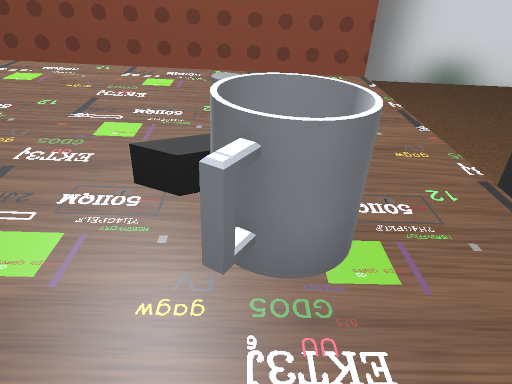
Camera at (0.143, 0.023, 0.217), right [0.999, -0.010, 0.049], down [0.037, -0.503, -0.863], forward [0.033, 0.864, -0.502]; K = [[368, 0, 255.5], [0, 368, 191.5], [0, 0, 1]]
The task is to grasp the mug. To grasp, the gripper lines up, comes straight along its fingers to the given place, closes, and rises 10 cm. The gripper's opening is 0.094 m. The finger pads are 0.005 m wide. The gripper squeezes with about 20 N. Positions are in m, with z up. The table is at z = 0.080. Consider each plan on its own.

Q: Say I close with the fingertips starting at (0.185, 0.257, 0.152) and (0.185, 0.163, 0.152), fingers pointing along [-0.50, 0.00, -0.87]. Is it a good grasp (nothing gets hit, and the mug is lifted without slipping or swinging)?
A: Yes

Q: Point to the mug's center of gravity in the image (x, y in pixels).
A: (281, 183)

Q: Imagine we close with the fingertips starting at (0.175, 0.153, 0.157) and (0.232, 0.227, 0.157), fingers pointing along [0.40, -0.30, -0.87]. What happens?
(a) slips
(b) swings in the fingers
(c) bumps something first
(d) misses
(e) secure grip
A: a

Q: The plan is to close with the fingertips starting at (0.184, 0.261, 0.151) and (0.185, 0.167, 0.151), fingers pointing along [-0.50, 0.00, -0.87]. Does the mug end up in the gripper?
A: Yes.
